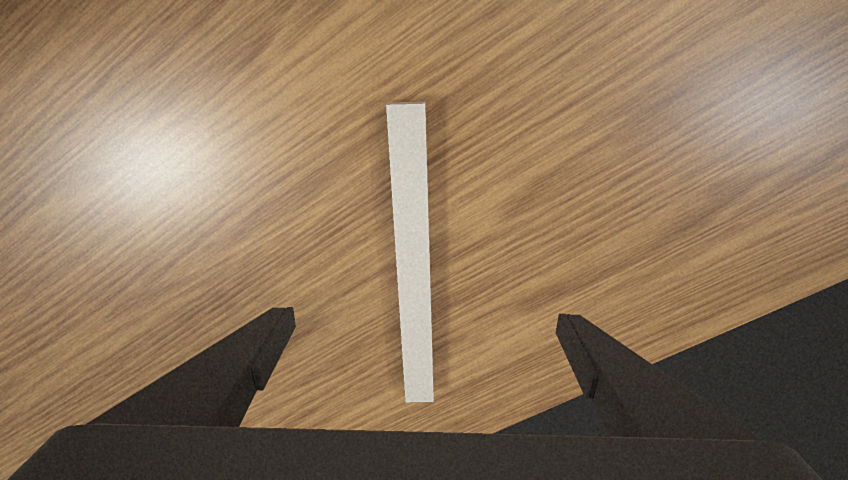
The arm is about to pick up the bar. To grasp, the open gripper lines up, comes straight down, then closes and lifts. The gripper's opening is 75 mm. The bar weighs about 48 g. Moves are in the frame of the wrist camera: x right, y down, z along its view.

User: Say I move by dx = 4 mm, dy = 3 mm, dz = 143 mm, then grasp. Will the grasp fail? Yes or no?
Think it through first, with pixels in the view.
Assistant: Open fingertips: (372, 278) and (489, 281)
Their height above the table: 6 mm
Way in: clear.
The fingers overlap it by 7 mm from their tips.
Width at the pads: 20 mm
Once gripped, the pads press on it head-on.
Weight: about 48 g
Center of mass: (414, 272), 6 mm horizontally from the middle of where it's gripped
The pads can hold that.
Answer: No

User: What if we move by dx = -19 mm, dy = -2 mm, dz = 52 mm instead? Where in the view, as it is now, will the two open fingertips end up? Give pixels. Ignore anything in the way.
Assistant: (289, 288) and (469, 292)

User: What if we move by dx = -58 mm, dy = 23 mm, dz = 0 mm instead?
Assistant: (95, 395) and (355, 401)

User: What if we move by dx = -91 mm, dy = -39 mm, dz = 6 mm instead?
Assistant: (0, 182) and (246, 187)

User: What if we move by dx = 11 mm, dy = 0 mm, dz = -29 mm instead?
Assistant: (304, 342) and (654, 350)

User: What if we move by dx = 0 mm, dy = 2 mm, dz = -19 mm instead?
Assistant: (270, 340) and (582, 348)

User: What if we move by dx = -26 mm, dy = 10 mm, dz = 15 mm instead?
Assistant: (228, 339) and (460, 344)

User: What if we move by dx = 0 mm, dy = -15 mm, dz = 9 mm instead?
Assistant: (304, 263) and (547, 268)

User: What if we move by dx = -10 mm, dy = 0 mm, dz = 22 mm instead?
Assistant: (286, 304) and (507, 309)
